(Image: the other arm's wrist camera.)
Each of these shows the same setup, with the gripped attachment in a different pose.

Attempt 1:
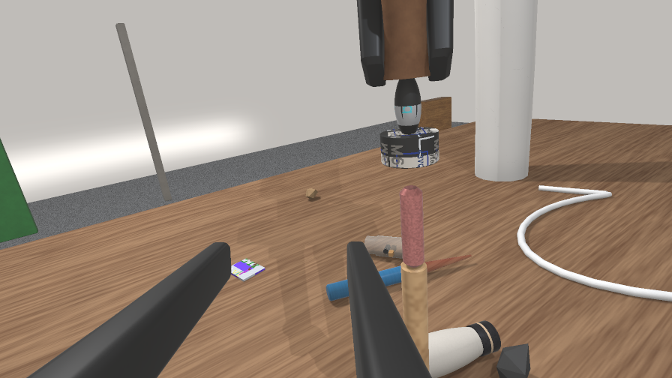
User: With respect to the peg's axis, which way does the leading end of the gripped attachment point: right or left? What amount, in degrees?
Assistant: 0.0°

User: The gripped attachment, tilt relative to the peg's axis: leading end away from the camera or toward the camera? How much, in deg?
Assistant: 0.0°

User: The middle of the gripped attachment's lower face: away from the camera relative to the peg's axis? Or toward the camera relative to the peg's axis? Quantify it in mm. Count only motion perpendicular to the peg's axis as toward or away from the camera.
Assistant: 0 mm
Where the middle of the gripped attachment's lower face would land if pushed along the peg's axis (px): (410, 187)

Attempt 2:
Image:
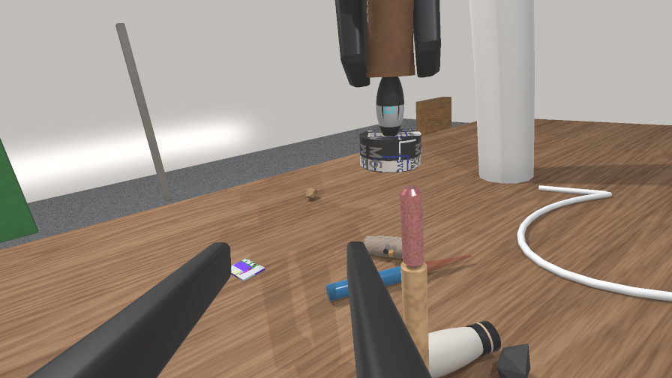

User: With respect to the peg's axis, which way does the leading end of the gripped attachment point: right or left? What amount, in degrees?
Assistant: Left, 3.2°

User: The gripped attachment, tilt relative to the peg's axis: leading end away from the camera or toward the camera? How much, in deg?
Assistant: Away, 0.1°

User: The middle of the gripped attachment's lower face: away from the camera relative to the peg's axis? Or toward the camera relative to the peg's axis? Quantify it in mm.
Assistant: Toward, 9 mm
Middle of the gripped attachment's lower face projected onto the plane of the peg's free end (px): (391, 196)

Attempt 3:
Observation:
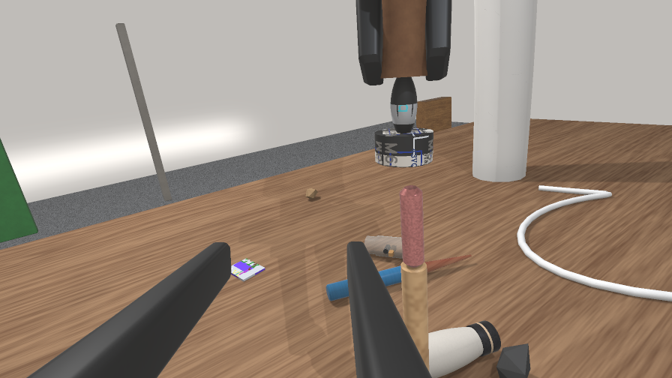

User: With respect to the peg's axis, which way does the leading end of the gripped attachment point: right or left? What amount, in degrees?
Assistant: Left, 2.5°

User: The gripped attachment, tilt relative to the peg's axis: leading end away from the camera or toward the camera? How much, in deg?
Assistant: Toward, 1.8°

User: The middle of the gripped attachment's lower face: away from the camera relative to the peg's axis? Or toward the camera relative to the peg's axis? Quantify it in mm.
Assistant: Toward, 1 mm
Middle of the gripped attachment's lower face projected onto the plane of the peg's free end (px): (404, 188)

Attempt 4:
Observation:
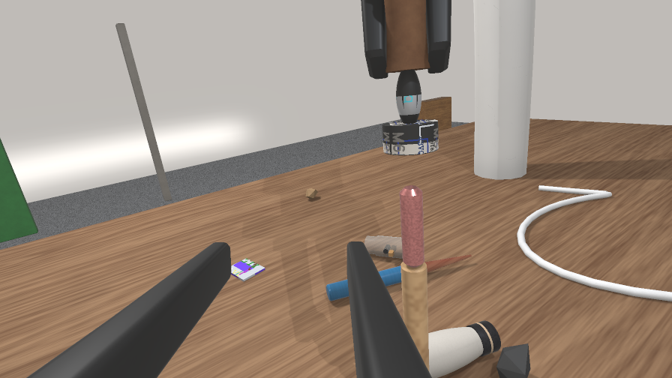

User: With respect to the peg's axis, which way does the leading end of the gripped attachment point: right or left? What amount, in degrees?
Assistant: Right, 0.1°

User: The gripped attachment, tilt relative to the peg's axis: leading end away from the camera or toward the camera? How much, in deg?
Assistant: Toward, 3.7°

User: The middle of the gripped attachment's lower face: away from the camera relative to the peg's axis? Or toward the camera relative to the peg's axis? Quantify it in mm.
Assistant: Away, 7 mm
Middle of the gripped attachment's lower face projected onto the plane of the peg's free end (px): (411, 181)

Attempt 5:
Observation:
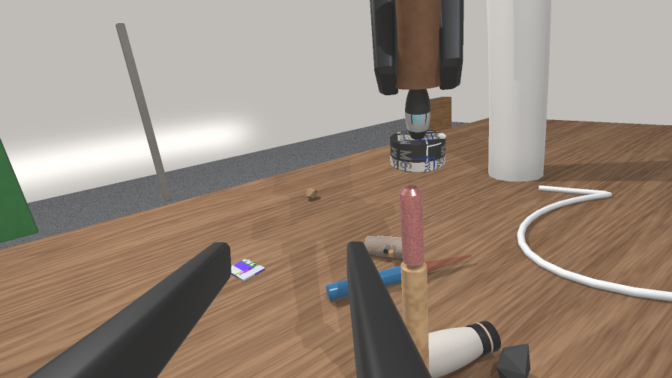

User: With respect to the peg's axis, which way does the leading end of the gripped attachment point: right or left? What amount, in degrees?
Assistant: Left, 1.9°

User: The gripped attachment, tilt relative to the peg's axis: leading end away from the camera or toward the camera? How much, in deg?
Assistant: Away, 5.0°

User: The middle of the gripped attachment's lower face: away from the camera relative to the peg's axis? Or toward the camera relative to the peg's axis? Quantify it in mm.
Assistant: Away, 8 mm
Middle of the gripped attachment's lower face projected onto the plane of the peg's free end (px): (417, 180)
